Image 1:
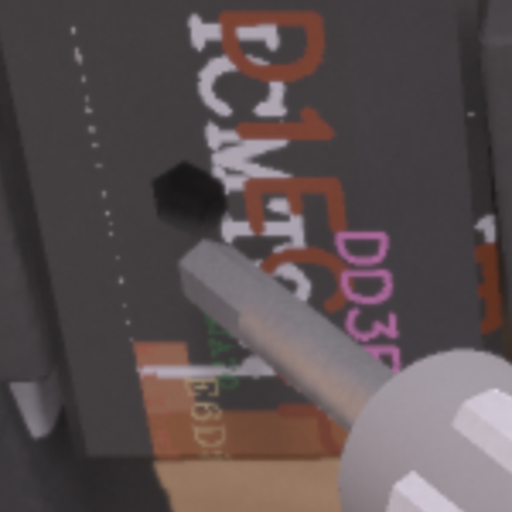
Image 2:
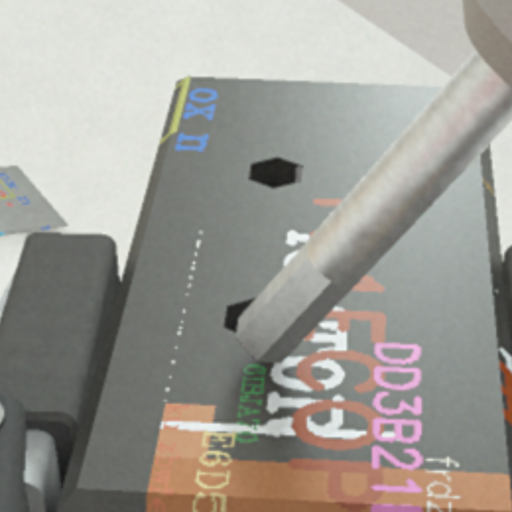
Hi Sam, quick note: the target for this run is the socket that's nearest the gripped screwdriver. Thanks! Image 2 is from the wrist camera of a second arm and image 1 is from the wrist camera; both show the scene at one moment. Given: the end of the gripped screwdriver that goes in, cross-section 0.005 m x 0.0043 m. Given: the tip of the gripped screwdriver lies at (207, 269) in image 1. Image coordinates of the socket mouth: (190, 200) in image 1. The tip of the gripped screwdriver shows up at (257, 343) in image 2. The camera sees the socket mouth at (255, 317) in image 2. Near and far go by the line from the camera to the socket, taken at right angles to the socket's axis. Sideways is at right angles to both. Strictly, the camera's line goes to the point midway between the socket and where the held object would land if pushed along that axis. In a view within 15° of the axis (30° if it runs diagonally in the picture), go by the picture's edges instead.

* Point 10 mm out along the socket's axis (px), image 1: (167, 260)
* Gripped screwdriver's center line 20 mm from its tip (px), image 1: (341, 378)
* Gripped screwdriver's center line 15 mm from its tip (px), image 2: (373, 217)
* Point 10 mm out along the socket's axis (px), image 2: (254, 216)
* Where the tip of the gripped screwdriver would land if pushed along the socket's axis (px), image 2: (258, 354)
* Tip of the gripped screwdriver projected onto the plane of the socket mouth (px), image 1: (209, 262)
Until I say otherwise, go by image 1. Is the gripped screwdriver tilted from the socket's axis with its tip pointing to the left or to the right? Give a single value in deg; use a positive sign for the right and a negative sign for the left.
-31
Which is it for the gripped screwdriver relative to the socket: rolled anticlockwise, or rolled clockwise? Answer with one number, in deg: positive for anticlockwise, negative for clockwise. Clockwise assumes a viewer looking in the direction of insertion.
0
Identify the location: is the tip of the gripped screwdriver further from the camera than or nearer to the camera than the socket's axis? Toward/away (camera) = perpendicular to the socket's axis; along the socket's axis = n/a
Further
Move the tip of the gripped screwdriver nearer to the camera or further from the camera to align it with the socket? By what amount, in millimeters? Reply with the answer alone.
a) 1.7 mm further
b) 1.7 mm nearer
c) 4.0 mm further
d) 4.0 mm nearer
d
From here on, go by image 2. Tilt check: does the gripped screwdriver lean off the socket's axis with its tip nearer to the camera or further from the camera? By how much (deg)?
Further, 4°
